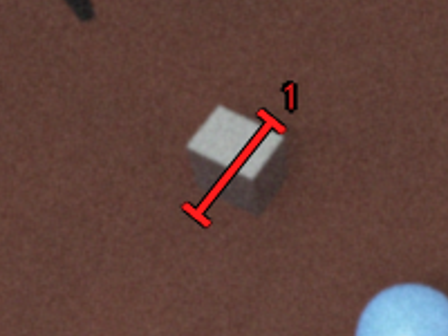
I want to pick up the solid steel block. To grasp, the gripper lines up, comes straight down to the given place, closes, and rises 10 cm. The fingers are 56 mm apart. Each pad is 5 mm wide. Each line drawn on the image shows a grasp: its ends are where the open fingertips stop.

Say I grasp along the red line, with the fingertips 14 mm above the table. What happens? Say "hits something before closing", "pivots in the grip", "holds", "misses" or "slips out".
holds
